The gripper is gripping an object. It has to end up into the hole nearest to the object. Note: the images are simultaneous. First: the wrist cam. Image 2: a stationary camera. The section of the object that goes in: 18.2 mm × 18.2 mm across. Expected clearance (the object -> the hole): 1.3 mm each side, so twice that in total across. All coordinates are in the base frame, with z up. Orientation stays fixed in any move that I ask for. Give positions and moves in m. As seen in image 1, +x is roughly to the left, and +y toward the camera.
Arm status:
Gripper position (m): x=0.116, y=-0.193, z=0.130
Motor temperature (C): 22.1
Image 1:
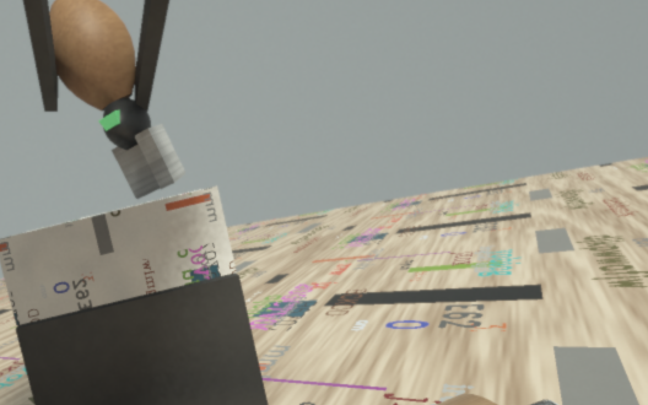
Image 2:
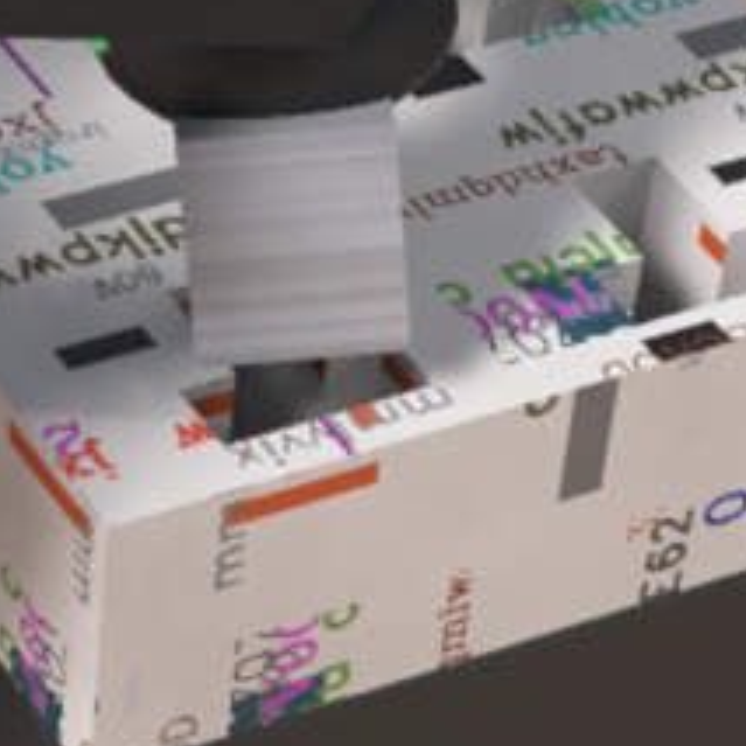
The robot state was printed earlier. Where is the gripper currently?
x=0.116, y=-0.193, z=0.130
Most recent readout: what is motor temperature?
22.1 C
